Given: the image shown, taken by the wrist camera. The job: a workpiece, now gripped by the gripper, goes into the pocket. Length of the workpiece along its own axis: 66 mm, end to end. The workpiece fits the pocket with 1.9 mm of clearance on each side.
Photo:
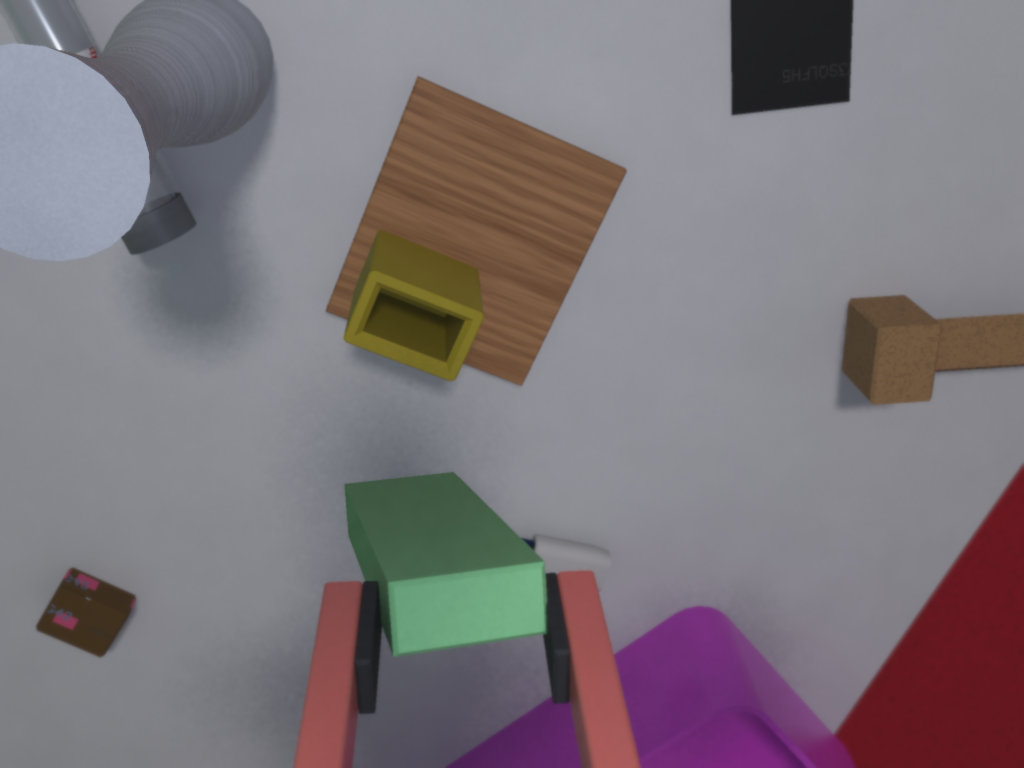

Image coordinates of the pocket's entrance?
(413, 328)

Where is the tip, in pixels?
(401, 502)

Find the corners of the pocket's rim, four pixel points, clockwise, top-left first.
(380, 289), (465, 322), (446, 365), (362, 333)

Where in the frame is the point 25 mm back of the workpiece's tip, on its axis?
(421, 533)

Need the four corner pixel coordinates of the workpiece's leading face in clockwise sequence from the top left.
(347, 486), (450, 474), (452, 518), (351, 530)

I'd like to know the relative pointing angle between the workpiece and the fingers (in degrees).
21

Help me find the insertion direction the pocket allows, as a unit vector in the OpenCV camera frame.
[-0.07, -0.41, 0.91]

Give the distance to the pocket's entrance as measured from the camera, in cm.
28.6 cm

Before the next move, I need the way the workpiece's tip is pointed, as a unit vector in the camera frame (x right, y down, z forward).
[-0.25, -0.11, 0.96]

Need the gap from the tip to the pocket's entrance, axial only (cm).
9.26

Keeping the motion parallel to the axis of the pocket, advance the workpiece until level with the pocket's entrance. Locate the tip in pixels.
(411, 332)

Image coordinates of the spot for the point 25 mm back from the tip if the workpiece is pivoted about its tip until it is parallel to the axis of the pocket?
(396, 576)

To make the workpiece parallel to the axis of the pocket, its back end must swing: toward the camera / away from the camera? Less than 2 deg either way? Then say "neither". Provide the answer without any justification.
Away

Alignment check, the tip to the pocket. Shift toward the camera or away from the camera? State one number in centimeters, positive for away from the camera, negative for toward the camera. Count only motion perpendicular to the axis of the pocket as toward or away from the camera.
-0.13

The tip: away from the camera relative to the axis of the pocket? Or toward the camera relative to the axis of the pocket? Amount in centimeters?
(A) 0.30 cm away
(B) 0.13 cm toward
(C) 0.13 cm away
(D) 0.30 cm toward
C

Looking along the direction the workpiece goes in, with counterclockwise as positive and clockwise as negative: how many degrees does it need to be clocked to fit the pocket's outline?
-25°
